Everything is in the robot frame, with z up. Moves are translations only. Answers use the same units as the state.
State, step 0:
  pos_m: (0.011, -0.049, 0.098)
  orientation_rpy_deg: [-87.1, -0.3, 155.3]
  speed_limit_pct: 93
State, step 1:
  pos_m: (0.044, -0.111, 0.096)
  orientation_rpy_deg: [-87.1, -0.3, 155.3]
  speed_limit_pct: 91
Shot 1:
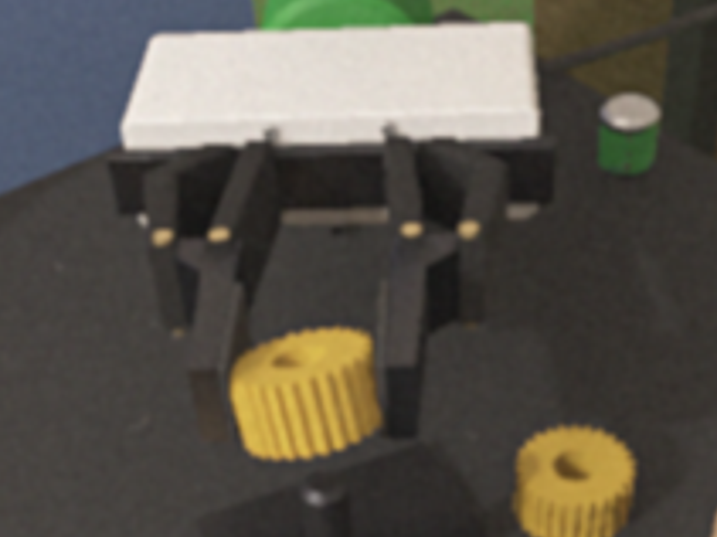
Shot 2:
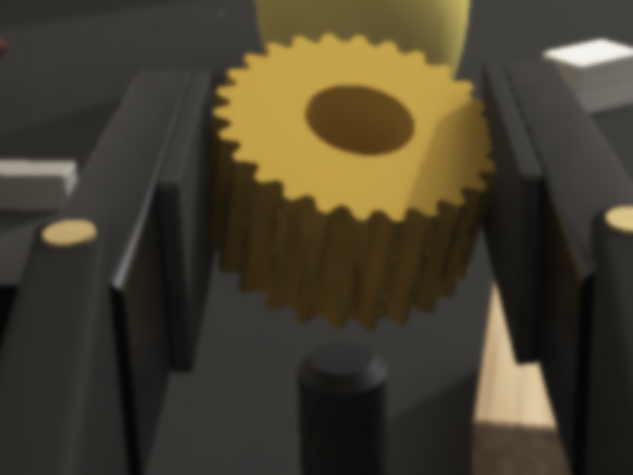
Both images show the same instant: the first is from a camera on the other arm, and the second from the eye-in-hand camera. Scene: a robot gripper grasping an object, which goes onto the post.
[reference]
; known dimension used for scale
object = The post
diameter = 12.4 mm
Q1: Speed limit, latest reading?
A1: 91%
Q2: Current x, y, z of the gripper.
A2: (0.044, -0.111, 0.096)
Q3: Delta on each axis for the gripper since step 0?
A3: (0.033, -0.062, -0.002)
